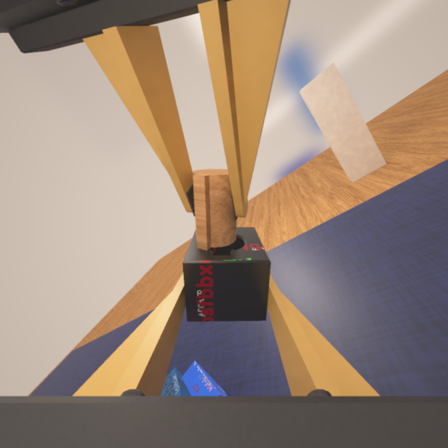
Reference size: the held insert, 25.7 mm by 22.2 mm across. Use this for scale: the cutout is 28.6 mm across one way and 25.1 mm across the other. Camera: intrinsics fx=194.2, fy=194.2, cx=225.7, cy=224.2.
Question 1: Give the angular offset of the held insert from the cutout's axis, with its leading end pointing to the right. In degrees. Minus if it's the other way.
0
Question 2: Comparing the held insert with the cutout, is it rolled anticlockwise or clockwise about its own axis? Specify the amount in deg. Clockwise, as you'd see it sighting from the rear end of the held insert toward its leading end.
27° clockwise
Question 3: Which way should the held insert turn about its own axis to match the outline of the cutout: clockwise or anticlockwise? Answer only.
anticlockwise
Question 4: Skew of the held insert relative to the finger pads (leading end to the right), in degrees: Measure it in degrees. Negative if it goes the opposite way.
-2
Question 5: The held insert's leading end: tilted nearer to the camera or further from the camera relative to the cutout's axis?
further
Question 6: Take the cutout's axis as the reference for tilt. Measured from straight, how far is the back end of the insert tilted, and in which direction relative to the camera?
4°, toward the camera
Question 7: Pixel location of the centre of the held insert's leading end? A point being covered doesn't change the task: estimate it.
(216, 237)
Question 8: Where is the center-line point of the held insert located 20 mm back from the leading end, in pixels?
(215, 202)
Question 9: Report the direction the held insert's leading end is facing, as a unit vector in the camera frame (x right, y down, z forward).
[-0.01, 0.92, 0.39]
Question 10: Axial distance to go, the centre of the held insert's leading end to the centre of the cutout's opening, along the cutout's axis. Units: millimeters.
1 mm
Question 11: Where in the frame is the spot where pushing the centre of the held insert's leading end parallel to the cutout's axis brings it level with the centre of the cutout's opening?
(216, 239)
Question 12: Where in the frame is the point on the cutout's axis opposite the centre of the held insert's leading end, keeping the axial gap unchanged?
(221, 238)
